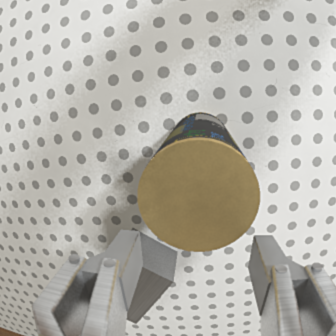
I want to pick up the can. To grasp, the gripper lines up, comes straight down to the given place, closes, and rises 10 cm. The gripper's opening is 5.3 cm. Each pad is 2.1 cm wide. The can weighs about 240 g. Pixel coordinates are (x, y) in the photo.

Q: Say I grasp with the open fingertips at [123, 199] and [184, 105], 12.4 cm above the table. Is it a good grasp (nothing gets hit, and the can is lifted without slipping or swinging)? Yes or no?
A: No
